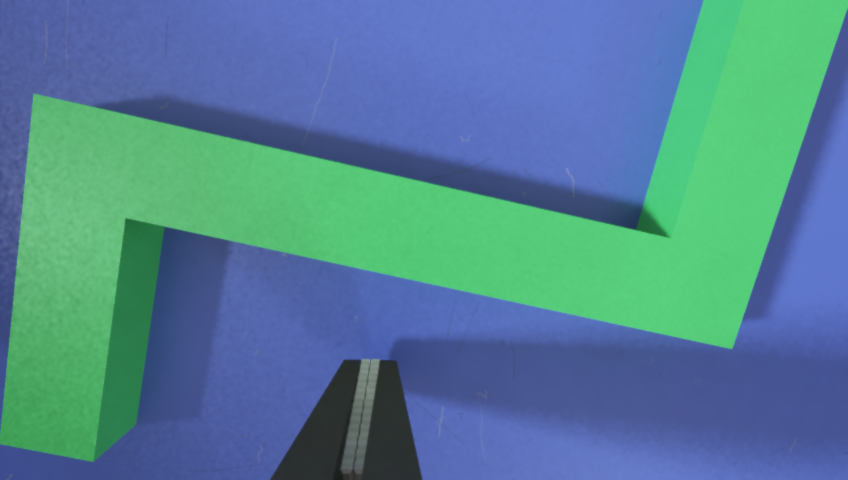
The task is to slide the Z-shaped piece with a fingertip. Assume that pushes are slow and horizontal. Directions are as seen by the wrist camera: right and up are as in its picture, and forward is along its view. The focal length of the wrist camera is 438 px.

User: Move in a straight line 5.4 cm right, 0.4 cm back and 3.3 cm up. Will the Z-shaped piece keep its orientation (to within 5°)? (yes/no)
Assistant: no
